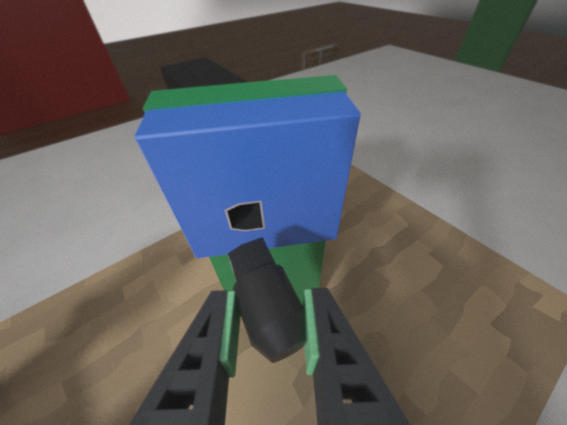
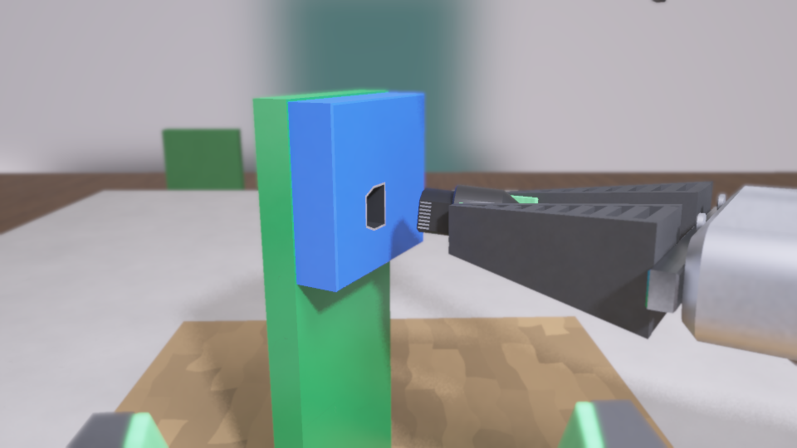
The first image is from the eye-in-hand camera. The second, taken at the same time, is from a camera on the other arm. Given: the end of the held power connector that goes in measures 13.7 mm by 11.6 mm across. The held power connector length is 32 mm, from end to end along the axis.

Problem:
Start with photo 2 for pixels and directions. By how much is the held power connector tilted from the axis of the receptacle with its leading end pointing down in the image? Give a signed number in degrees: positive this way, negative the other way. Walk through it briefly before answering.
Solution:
Leading end at (420, 210)
10 mm back along its center line: (451, 214)
If it were straight, that would be at (448, 214)
The difference has a component of 0.2 px down in the image
At about 3.12 px/mm, that's 0.2 / 3.12 = 0.1 mm
Its back end leans asin(0.1 / 10) = 1° that way, so its leading end points up in the image
So: -1
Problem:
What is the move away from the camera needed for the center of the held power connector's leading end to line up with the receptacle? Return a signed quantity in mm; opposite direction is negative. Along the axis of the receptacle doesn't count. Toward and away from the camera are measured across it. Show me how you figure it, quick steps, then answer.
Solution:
Photo 2: leading end at (420, 210), receptacle at (375, 207)
Photo 1: leading end at (246, 254), receptacle at (245, 217)
Let g be the gap along the axis, d the offset away from photo 2's camera, and s the offset downward in photo 2
s ≈ -0.8 mm
In photo 2 it looks 14.6 mm out along the axis: 0.87 g + 0.49 d = 14.6
In photo 1 it looks -0.3 mm across the axis (right is positive): 0.99 d - 0.16 s = -0.3
Solving: g = 17.0 mm, d = -0.4 mm
So: 0.4
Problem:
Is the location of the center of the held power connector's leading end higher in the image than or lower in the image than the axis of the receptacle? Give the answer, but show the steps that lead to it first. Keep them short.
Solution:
Leading end at (420, 210), receptacle at (375, 207)
Gap along the axis ≈ 17.0 mm
Pushed straight in, it lands at (375, 205)
Its miss has a component of 2.2 px up in the image
Scale that way ≈ 2.95 px/mm
Offset = 2.2 / 2.95 = 0.7 mm
So: higher
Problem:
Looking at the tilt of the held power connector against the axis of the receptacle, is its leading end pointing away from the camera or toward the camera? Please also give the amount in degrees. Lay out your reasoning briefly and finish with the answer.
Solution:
Leading end at (420, 210)
10 mm back along its center line: (451, 214)
If it were straight, that would be at (448, 214)
The difference has a component of 3.5 px away from the camera
At about 1.19 px/mm, that's 3.5 / 1.19 = 2.9 mm
Its back end leans asin(2.9 / 10) = 17° that way, so its leading end points toward the camera
So: toward, 17°
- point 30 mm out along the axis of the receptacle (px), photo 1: (249, 292)
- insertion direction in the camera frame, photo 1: [-0.14, -0.72, 0.68]
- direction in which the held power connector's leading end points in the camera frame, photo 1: [-0.42, -0.71, 0.56]
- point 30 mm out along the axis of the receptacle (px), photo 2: (457, 217)
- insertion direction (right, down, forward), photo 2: [-0.88, -0.12, 0.45]
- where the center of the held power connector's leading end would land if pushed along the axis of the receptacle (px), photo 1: (244, 216)
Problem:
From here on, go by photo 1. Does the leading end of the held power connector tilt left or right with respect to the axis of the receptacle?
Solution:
left
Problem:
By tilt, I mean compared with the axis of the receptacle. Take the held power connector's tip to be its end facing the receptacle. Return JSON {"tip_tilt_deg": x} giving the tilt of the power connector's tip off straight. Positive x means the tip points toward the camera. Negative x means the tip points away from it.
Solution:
{"tip_tilt_deg": 3}
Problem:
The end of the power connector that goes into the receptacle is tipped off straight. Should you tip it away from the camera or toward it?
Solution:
away
